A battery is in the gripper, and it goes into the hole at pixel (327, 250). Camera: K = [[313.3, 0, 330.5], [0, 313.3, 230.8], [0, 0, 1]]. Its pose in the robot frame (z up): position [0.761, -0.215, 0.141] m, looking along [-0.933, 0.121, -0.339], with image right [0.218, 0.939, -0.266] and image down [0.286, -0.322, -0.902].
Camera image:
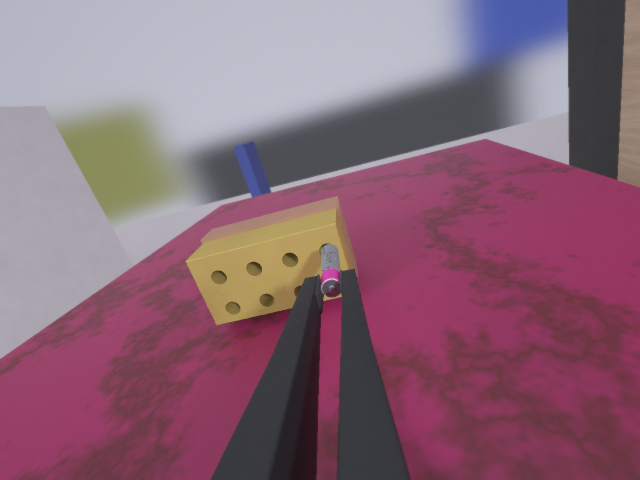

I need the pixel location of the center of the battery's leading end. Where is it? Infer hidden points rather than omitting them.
(329, 251)

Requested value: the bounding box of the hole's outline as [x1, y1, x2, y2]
[319, 243, 335, 258]

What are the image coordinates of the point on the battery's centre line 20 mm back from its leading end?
(330, 266)

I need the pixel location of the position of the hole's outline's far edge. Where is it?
(326, 258)

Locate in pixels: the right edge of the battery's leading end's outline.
(337, 252)

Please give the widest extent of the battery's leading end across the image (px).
16 px

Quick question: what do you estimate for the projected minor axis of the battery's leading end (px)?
15 px

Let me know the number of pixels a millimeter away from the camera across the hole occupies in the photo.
1.3

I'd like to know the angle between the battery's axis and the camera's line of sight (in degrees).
24°

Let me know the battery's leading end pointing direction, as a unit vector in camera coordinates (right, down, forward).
[-0.03, -0.34, 0.94]

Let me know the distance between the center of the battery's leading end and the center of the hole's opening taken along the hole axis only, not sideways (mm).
21.9 mm

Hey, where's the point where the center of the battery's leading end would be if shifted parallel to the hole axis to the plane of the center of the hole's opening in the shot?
(330, 238)

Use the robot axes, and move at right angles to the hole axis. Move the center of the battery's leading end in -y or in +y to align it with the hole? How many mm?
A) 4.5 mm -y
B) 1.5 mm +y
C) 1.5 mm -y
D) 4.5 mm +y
A

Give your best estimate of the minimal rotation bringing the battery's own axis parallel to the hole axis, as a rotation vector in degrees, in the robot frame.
[0, 0, -3]

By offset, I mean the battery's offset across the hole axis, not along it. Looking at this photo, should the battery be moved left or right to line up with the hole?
It should be moved left.

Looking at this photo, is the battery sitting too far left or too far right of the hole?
It's sitting too far right.

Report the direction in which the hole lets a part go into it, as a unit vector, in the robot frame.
[-0.97, 0.24, 0.00]

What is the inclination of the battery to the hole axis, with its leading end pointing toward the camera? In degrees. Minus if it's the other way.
-1

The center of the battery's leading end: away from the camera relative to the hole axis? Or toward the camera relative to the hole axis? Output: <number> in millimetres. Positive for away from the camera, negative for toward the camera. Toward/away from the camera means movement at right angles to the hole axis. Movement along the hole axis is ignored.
-9.6

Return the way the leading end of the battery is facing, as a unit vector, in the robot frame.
[-0.98, 0.20, 0.00]

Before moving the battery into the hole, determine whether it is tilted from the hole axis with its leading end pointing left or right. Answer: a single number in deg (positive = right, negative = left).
-2

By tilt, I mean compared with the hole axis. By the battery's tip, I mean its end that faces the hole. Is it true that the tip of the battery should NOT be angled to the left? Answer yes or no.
yes

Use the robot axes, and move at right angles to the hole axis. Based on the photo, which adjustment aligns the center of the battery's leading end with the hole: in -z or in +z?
-z

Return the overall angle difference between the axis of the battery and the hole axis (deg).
3°
